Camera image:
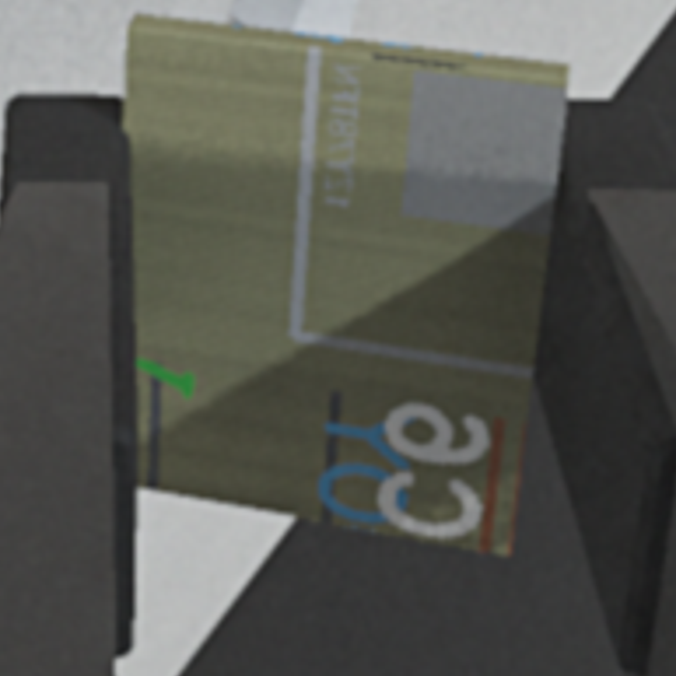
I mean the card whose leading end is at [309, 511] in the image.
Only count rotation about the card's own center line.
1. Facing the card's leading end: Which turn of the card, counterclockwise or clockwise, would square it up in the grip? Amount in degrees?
clockwise, 13°
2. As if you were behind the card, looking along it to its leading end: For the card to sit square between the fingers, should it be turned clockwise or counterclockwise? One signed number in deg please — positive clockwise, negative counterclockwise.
-13
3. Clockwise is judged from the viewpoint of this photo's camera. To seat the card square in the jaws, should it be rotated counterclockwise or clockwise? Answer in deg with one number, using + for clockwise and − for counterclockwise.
-13
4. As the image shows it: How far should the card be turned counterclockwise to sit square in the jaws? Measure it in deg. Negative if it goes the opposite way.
13
